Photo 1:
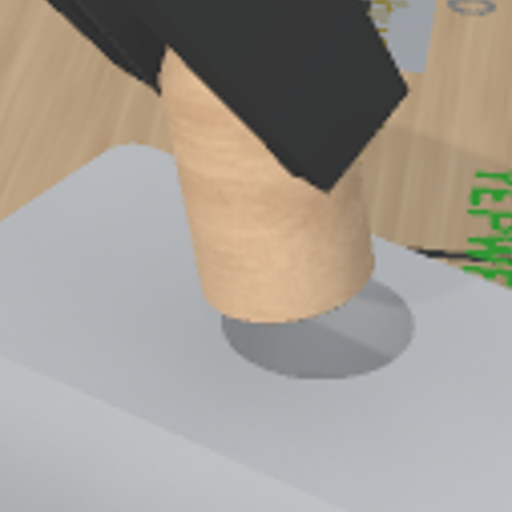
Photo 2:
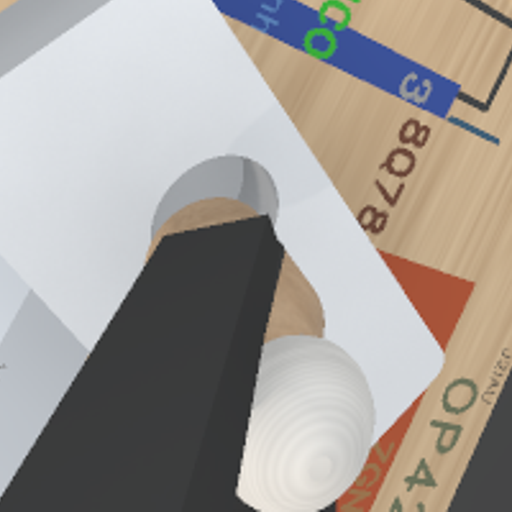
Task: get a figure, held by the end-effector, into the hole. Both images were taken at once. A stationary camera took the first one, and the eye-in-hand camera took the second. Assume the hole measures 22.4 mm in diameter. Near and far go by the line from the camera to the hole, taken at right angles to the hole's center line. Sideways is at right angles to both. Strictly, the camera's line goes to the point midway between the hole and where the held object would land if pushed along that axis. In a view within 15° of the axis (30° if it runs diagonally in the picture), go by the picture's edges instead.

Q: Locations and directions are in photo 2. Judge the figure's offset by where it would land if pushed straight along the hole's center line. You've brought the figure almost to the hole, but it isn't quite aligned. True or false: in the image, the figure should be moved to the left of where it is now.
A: False

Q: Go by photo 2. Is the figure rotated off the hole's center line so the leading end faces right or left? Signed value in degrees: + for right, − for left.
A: 4

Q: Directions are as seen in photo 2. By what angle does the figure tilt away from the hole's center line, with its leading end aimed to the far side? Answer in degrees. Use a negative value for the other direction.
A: 9

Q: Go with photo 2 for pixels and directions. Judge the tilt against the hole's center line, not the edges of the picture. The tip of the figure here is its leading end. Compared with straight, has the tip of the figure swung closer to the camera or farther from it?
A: farther
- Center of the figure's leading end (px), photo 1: [288, 275]
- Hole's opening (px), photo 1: [318, 322]
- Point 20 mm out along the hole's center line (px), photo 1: [324, 176]
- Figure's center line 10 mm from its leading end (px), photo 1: [275, 201]
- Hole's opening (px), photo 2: [217, 220]
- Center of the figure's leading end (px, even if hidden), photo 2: [209, 258]
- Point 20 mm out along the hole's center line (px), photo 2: [266, 274]
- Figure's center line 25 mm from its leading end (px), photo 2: [247, 332]
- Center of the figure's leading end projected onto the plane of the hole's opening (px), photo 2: [190, 235]
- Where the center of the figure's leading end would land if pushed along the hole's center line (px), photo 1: [286, 337]
